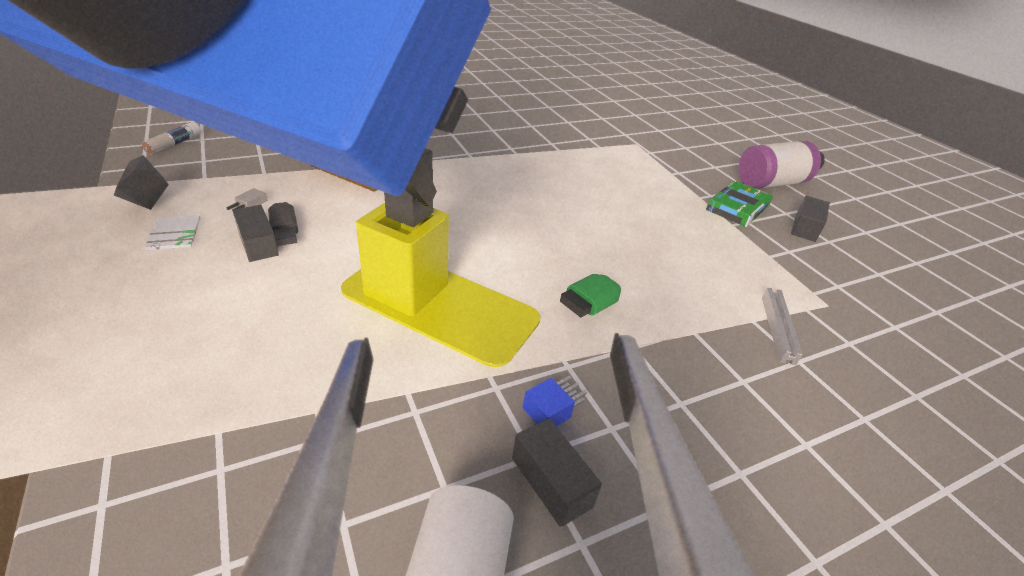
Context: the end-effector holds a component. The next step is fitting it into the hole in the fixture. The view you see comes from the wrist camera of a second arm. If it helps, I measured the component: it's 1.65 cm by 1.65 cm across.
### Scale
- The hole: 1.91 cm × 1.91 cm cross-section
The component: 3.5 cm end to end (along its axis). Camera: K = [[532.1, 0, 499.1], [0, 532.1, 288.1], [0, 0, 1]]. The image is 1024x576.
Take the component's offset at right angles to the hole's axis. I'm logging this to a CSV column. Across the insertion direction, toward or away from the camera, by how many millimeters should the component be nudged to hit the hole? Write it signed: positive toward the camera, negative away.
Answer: -2.0
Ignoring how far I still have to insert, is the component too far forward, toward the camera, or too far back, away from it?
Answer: It's too far forward.
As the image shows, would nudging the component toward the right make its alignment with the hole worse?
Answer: Yes
